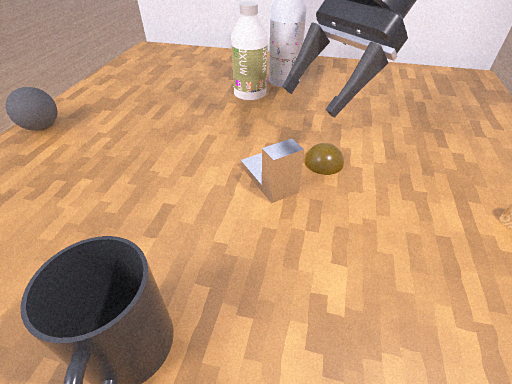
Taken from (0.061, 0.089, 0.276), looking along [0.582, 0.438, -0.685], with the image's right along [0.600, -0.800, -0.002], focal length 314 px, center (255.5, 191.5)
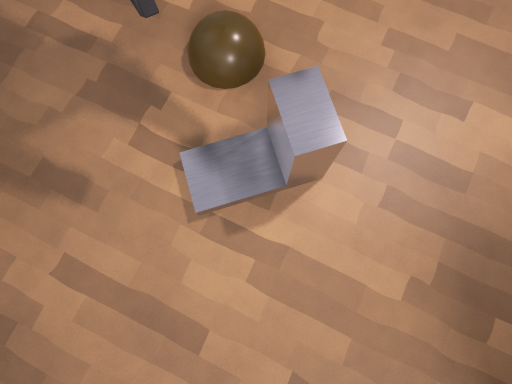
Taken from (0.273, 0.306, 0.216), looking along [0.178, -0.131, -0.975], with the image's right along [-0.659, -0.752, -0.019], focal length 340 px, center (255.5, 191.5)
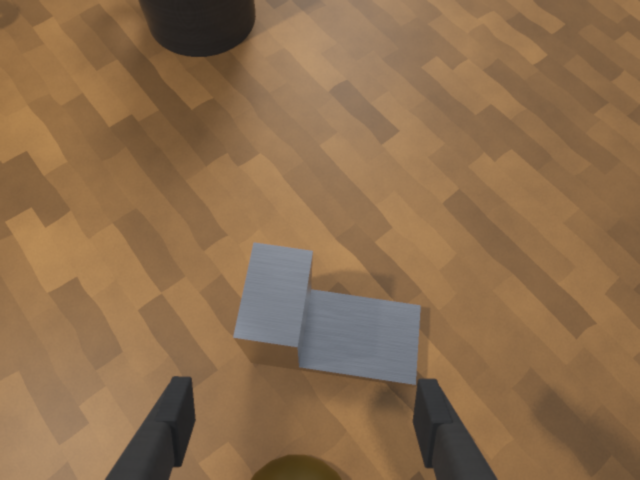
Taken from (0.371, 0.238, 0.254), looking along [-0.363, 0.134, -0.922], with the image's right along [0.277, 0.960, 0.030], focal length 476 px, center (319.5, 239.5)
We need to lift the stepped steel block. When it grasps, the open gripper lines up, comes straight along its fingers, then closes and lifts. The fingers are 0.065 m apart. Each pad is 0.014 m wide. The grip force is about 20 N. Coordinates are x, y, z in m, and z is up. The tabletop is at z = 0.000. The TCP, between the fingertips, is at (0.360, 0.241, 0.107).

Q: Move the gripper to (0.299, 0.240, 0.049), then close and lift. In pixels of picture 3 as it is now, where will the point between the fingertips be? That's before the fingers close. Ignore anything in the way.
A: (266, 272)

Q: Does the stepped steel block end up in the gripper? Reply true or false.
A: true

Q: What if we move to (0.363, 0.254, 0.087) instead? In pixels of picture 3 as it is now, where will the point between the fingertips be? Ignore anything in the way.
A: (341, 401)

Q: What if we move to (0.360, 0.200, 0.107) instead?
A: (165, 441)
